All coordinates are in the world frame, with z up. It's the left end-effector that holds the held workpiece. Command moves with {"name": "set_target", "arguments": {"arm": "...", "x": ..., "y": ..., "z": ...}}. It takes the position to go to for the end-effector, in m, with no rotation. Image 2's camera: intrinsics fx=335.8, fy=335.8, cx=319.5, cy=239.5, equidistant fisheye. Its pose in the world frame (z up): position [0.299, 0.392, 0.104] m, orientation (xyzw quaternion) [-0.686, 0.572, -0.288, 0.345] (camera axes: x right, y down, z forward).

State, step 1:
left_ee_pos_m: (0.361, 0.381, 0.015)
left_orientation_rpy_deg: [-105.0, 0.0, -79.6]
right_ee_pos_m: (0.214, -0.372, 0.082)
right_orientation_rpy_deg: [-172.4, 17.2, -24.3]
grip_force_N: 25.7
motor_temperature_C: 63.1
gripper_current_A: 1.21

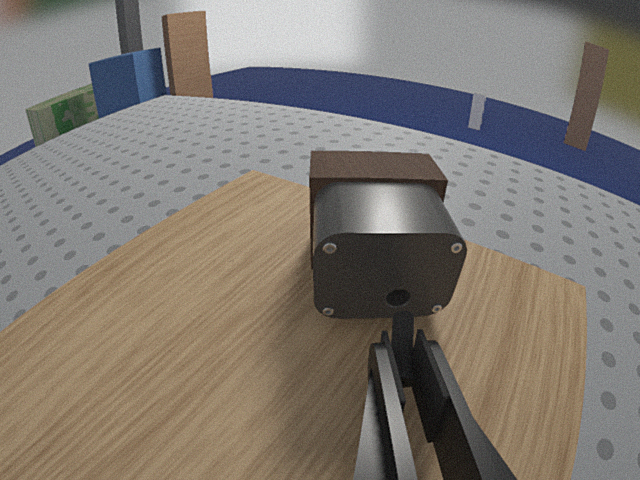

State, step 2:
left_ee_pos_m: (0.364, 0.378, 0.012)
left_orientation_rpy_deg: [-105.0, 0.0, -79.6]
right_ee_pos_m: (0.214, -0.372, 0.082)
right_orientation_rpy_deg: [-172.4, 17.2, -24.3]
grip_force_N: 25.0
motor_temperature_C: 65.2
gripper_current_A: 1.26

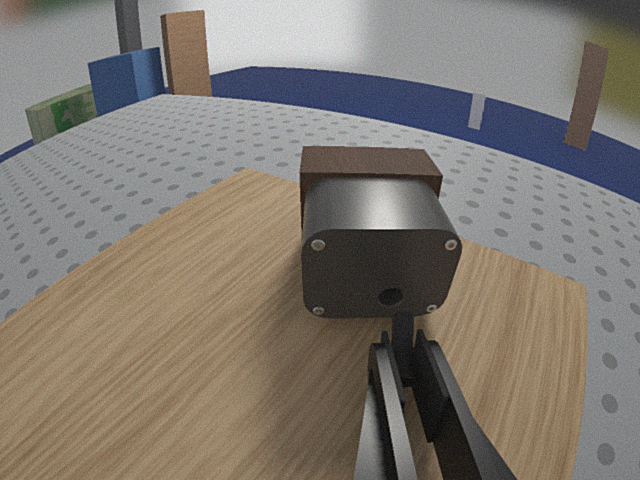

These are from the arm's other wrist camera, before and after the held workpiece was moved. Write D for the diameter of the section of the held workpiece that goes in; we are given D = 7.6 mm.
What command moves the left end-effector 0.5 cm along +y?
{"name": "set_target", "arguments": {"arm": "left", "x": 0.364, "y": 0.383, "z": 0.012}}
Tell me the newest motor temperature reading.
65.2 C
